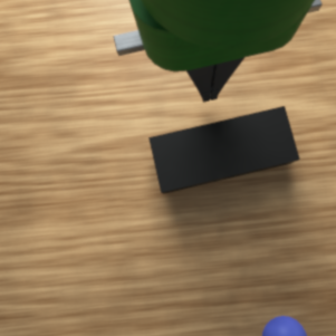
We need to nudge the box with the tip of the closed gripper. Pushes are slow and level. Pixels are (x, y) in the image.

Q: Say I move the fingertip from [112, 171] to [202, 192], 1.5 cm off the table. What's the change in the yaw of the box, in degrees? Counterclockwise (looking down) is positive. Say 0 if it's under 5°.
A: 22

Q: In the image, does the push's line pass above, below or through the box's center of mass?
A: Below it

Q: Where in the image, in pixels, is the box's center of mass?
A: [222, 151]

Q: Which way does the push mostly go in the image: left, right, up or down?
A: right
